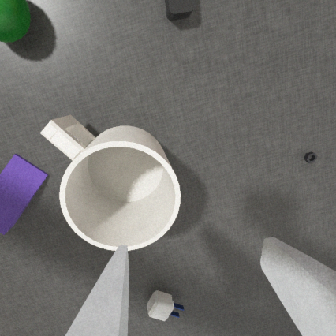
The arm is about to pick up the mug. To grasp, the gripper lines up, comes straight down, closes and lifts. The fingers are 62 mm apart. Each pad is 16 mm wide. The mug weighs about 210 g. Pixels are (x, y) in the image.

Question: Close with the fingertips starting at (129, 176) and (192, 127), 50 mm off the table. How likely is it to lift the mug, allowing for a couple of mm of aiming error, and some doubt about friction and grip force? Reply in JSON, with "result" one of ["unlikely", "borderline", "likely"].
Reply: {"result": "likely"}
